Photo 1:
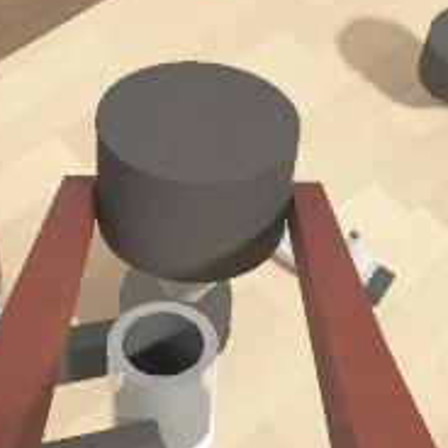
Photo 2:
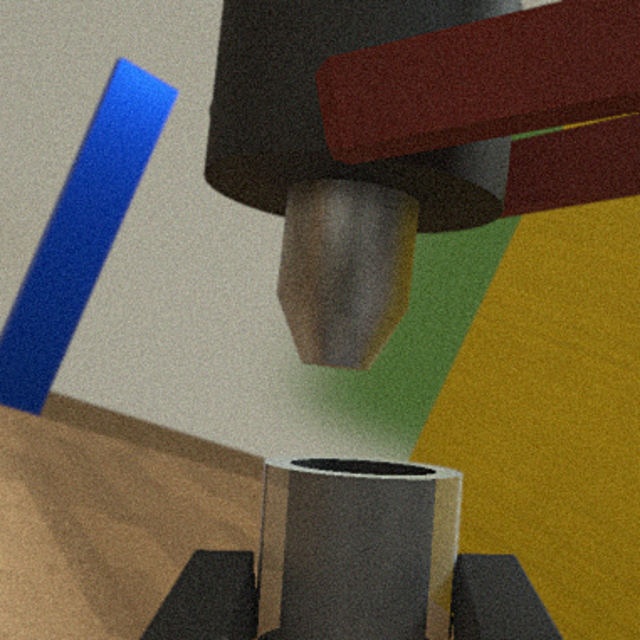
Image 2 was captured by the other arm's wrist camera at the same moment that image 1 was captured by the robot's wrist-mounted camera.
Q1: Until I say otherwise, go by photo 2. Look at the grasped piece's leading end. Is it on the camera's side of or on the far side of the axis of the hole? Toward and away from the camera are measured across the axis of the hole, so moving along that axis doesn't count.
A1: far side

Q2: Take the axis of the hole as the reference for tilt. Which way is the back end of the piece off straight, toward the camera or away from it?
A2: Away from the camera, by 2°.

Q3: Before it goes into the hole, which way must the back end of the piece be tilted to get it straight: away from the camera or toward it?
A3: The back end must be tilted 2° toward the camera.

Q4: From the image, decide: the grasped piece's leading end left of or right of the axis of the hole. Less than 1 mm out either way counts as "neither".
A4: left

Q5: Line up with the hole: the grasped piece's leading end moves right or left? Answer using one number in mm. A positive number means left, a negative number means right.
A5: -4.6

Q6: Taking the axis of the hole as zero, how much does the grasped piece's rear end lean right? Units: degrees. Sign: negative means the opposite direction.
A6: 3

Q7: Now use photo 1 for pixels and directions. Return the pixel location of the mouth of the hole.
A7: [163, 342]

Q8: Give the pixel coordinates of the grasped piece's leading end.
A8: [185, 287]

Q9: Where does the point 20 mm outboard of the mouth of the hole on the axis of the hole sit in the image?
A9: [163, 279]

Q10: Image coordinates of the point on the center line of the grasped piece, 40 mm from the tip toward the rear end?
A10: [196, 150]

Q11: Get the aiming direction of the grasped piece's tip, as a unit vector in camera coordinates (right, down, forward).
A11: [-0.06, 0.83, 0.56]

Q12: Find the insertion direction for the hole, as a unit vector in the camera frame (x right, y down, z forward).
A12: [-0.03, 0.85, 0.52]

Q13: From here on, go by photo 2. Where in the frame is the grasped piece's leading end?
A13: [335, 366]

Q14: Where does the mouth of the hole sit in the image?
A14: [363, 466]

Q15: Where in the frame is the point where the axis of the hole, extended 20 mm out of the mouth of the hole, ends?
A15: [373, 312]

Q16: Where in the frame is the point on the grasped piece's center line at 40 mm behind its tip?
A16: [367, 74]

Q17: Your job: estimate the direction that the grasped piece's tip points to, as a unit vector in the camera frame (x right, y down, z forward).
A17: [-0.11, 0.99, -0.01]

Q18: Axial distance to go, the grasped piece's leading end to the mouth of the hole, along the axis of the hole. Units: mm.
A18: 12.8 mm

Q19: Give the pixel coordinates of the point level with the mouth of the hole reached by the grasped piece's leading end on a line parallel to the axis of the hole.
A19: [328, 460]

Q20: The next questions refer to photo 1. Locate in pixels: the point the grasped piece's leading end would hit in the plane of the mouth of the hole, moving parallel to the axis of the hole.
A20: [184, 326]
